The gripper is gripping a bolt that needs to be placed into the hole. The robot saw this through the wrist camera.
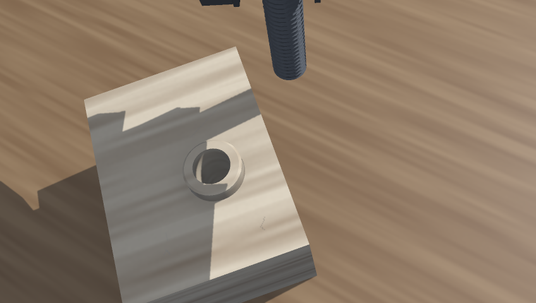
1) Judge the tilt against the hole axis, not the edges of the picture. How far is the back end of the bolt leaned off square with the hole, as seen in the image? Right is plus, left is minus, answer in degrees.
2.1°

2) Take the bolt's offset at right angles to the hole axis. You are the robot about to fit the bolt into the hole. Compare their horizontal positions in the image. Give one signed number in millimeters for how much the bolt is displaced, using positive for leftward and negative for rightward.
-18.1 mm

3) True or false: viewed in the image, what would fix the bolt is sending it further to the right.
False

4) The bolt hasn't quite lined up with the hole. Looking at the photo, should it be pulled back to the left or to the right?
It should be pulled back to the left.

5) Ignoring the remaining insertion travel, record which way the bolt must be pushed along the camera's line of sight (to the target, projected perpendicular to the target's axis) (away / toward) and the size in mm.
Toward, 12.3 mm

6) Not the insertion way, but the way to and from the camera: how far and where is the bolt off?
12.3 mm too far from the camera
